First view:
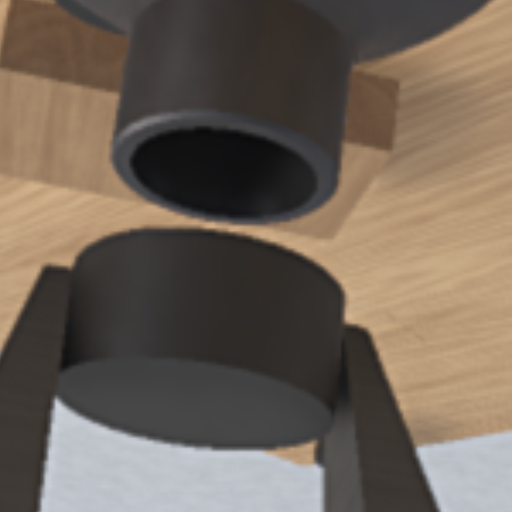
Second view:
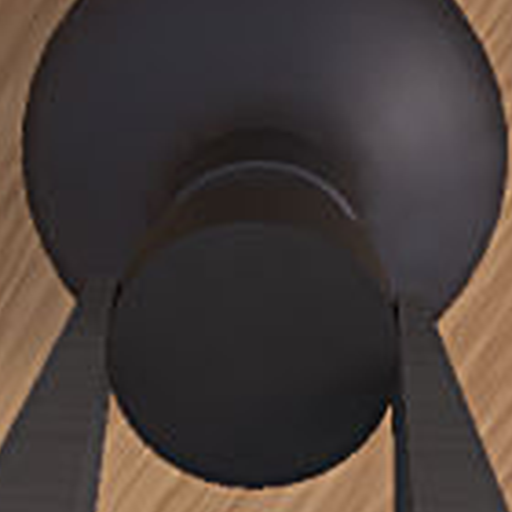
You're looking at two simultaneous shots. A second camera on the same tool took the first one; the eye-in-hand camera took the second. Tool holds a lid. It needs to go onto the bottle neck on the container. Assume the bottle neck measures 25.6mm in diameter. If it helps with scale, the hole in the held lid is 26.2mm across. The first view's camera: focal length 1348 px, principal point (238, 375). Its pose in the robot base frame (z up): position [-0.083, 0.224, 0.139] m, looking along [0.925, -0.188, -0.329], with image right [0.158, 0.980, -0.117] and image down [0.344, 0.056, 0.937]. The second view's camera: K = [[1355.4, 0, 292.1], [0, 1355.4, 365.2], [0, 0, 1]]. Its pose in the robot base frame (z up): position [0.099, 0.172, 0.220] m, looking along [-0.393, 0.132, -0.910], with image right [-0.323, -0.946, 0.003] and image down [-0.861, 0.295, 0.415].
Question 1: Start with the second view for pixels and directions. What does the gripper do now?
It's lined up and straight, so push it straight on.
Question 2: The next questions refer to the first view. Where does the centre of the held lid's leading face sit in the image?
(209, 286)
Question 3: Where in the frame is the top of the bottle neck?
(223, 175)
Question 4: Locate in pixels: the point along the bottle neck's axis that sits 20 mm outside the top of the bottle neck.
(200, 343)
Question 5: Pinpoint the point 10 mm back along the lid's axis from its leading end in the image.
(197, 373)
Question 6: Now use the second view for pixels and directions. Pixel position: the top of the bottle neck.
(259, 266)
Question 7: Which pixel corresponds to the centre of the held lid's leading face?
(256, 309)
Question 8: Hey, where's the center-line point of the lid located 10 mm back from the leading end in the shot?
(254, 345)
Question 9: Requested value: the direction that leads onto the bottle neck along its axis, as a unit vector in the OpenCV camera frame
[0.00, -0.41, 0.91]
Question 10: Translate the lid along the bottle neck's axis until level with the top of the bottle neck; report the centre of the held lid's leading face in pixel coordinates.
(258, 266)
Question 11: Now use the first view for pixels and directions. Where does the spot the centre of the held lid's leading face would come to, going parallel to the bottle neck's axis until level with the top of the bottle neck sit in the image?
(224, 175)
